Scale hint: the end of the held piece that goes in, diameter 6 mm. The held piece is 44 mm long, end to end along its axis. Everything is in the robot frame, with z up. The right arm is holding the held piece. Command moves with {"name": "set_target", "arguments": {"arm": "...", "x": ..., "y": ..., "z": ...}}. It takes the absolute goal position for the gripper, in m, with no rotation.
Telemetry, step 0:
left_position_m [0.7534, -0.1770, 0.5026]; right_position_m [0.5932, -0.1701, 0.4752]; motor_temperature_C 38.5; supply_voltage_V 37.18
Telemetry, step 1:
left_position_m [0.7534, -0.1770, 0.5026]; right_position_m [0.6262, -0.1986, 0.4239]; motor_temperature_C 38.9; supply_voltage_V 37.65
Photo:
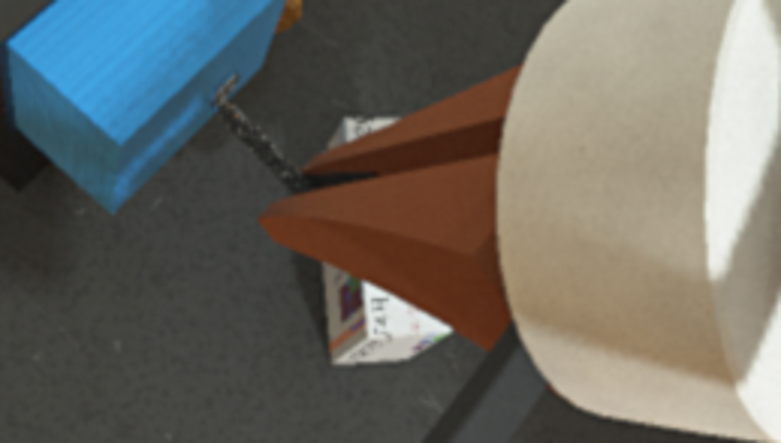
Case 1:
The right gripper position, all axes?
[0.6262, -0.1986, 0.4239]
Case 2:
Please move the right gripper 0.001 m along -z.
{"name": "set_target", "arguments": {"arm": "right", "x": 0.6262, "y": -0.1986, "z": 0.4229}}
